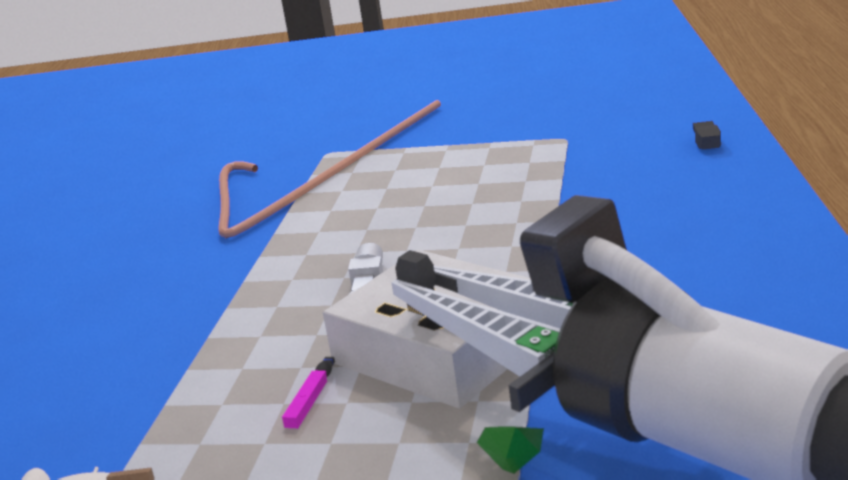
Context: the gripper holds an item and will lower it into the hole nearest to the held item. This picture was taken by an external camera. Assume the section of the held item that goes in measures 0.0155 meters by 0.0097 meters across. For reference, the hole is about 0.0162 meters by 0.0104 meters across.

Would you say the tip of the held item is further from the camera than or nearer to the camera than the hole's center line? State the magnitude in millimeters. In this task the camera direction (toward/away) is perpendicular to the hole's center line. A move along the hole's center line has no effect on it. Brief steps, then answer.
Leading end at (420, 309), hole at (432, 323)
Gap along the axis ≈ 5.5 mm
Pushed straight in, it lands at (422, 318)
Its miss has a component of 6.4 px further from the camera
Scale that way ≈ 0.91 px/mm
Offset = 6.4 / 0.91 = 7.0 mm
=> further, 7.0 mm
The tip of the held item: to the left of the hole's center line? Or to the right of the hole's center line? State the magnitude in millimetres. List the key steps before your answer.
Leading end at (420, 309), hole at (432, 323)
Gap along the axis ≈ 5.5 mm
Pushed straight in, it lands at (422, 318)
Its miss has a component of 9.2 px to the left
Scale that way ≈ 1.83 px/mm
Offset = 9.2 / 1.83 = 5.0 mm
=> left, 5.0 mm
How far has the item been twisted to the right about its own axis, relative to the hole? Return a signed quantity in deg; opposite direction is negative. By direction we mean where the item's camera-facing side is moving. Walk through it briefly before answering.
Across its leading end, its midline runs from (410, 306) to (431, 313)
Matched to the hole, that would run from (410, 306) to (431, 313)
So it's rolled about 0°
=> 0
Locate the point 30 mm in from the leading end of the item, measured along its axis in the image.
(413, 261)
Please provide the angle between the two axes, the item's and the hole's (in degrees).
0 deg
